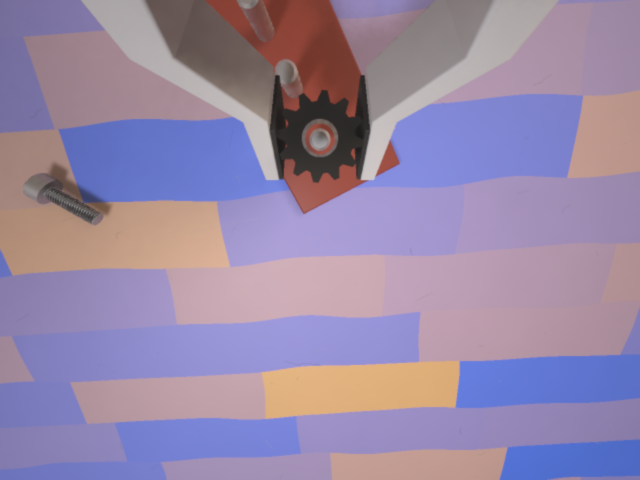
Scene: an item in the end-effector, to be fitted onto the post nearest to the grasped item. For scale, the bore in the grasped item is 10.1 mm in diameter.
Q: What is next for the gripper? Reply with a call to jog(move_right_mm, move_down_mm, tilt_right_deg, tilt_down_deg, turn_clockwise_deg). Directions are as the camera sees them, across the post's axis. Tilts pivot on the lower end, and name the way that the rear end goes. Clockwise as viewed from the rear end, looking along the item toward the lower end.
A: jog(0.0, -0.1, 0, 0, 0)
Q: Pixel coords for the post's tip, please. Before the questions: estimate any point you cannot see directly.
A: (319, 139)
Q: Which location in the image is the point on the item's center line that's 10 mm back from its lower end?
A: (319, 138)
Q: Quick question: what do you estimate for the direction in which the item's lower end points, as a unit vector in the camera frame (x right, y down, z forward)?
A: [0.00, -0.31, 0.95]
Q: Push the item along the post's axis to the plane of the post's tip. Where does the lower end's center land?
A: (319, 139)
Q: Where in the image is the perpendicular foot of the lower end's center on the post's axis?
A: (319, 139)
